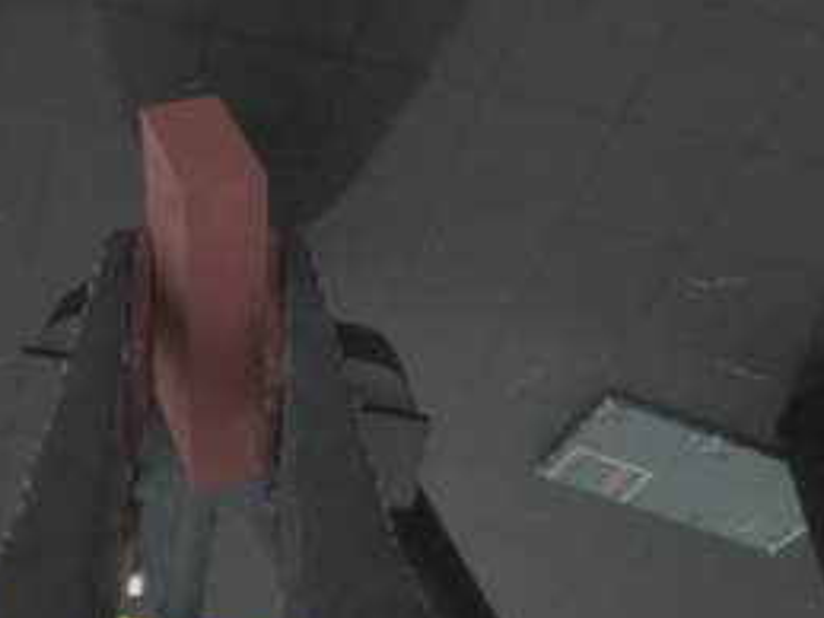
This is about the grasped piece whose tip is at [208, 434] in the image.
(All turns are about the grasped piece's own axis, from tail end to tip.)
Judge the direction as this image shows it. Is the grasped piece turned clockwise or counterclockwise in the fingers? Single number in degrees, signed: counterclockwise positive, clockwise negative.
17

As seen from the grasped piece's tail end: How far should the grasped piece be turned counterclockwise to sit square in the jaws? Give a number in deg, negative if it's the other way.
-17

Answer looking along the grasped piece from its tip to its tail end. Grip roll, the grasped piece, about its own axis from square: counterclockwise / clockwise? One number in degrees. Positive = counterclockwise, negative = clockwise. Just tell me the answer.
-17

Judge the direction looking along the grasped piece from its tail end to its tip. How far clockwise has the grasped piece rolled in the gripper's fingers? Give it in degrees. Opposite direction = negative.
-17
